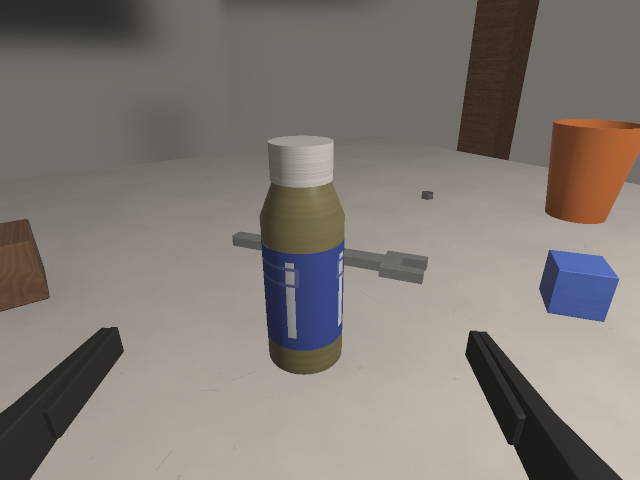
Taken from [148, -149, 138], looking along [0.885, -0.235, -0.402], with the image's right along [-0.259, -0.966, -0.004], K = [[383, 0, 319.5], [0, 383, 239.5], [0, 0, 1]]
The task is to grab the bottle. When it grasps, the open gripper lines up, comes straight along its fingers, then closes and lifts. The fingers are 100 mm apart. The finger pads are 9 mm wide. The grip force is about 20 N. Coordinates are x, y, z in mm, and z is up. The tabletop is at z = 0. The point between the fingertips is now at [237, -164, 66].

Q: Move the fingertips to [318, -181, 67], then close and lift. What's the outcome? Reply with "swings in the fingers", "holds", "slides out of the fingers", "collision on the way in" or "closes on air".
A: holds

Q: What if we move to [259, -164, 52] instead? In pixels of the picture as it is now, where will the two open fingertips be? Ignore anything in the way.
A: [142, 332] and [422, 334]

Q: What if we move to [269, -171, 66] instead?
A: [159, 282] and [431, 284]

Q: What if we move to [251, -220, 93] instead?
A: [295, 218] and [602, 219]

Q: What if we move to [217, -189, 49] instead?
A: [217, 418] and [579, 423]

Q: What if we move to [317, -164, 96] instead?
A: [143, 174] and [368, 174]

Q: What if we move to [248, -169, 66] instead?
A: [146, 314] and [459, 316]

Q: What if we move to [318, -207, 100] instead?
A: [239, 158] and [453, 158]

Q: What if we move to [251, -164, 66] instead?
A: [130, 311] and [440, 314]
